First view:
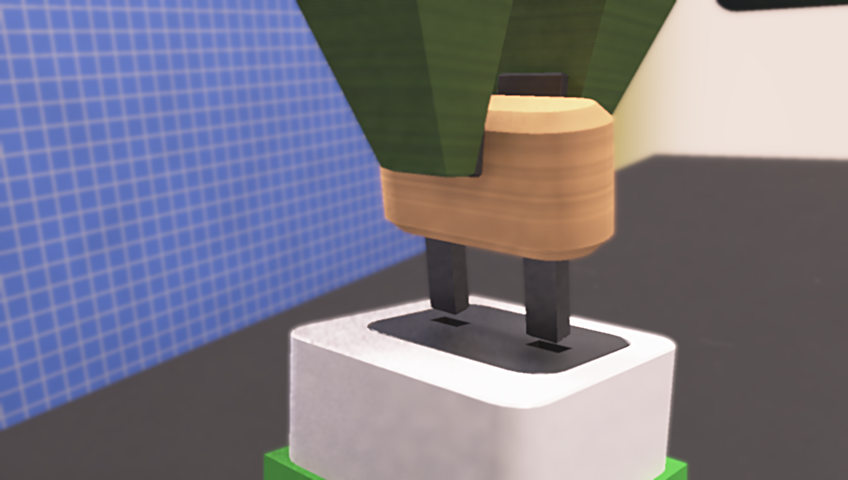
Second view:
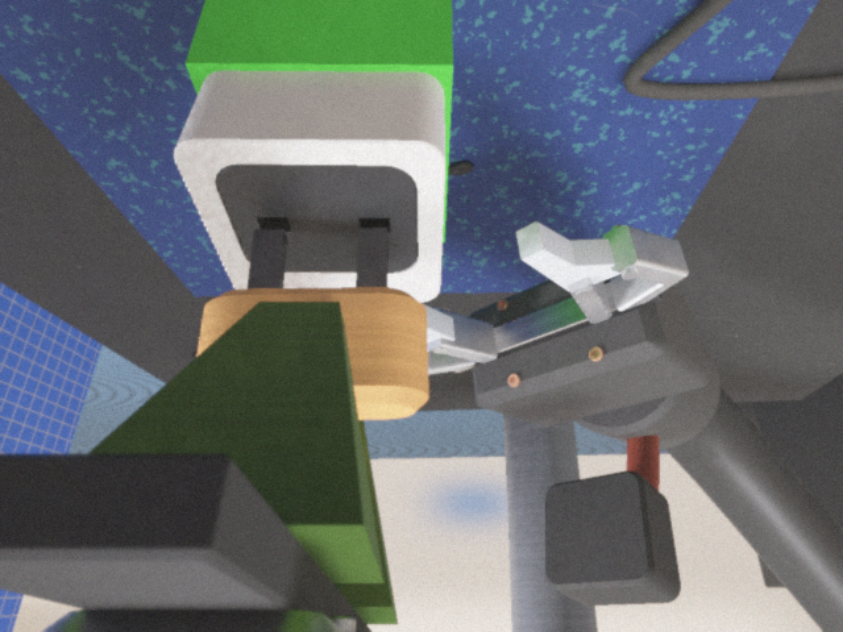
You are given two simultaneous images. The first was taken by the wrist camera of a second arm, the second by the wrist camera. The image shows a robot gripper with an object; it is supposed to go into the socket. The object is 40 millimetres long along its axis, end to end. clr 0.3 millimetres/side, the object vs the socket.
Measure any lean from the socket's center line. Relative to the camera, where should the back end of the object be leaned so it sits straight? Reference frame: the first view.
Away from the camera
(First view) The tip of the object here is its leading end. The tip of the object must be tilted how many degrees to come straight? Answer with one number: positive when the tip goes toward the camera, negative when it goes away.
+11°
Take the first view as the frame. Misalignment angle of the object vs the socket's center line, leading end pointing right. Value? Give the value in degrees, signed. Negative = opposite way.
6
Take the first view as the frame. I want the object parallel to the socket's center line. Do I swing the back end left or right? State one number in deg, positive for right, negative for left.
6
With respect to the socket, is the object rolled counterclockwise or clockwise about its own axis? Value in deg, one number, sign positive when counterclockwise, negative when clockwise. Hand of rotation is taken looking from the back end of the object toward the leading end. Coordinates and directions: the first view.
0
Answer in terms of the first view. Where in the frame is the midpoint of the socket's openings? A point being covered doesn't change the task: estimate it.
(496,333)
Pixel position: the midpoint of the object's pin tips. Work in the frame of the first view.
(496,322)
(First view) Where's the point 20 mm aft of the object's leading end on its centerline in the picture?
(490,215)
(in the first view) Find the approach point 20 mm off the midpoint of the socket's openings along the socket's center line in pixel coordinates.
(502,223)
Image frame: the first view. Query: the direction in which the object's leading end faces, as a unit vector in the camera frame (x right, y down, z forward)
[0.08, 0.95, 0.31]
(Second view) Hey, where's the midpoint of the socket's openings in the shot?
(324,225)
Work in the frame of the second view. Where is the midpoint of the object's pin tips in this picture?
(322,231)
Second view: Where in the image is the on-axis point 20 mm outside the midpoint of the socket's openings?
(312,298)
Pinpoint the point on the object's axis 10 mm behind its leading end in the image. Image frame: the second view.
(319,273)
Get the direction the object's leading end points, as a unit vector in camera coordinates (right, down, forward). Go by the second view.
[-0.02, -0.92, 0.39]
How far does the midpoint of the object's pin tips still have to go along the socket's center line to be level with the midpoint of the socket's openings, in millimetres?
2.0 mm
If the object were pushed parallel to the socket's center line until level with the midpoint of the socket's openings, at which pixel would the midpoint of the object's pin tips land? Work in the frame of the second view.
(323,224)
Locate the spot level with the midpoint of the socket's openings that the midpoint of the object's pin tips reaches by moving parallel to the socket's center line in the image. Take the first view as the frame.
(496,333)
